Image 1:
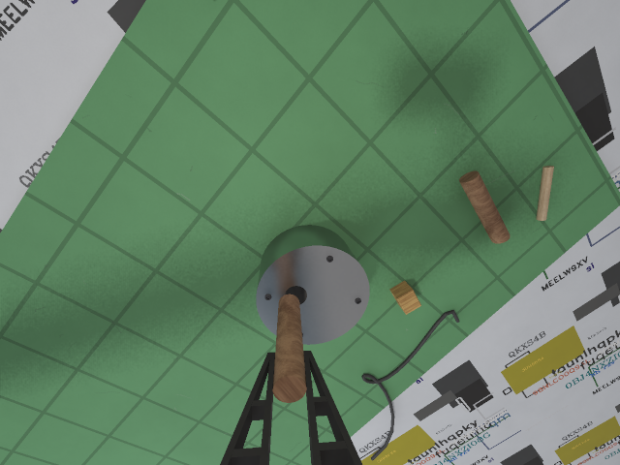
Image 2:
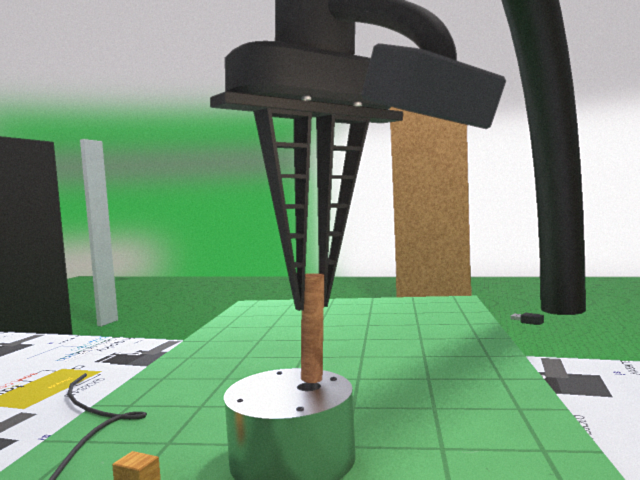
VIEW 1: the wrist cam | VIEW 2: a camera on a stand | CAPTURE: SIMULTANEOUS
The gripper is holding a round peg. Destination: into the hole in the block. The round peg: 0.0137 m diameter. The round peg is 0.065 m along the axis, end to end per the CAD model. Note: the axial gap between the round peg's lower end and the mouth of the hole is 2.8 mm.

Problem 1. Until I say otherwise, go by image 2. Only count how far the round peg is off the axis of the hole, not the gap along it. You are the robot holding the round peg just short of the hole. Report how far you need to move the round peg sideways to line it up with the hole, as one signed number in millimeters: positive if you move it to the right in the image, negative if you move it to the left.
-2.0 mm
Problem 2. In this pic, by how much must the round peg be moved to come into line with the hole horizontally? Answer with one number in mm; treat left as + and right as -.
+2.0 mm
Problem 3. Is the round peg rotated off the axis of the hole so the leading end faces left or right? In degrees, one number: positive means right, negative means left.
-4
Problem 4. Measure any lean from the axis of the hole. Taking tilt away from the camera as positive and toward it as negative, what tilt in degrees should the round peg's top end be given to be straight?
+2°
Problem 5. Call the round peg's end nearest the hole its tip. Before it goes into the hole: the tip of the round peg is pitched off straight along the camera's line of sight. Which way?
Away from the lens
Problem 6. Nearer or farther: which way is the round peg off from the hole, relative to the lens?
Farther
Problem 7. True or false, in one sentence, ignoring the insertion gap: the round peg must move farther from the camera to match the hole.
False, it must not move farther from the camera.
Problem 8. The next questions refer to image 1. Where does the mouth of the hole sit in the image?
[295, 295]
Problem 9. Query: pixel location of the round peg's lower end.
[289, 303]
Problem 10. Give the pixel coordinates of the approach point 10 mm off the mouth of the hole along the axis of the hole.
[296, 304]
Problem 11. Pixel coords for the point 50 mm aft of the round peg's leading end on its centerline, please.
[289, 361]
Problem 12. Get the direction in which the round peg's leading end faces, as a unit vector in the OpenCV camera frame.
[-0.08, -0.27, 0.96]
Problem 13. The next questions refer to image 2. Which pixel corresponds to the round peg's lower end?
[311, 378]
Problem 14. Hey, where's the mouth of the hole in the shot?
[308, 386]
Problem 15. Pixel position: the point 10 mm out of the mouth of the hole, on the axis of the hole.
[307, 370]
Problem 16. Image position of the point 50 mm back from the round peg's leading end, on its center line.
[312, 299]
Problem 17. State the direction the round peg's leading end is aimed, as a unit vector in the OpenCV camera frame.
[-0.01, 0.99, 0.12]
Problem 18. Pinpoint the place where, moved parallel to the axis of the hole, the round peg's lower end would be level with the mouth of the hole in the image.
[311, 383]
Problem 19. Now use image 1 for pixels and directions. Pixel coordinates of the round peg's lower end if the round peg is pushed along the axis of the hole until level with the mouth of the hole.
[288, 301]
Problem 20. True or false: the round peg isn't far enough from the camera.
False
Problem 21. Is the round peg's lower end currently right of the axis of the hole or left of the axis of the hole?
left
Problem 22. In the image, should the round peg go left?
No
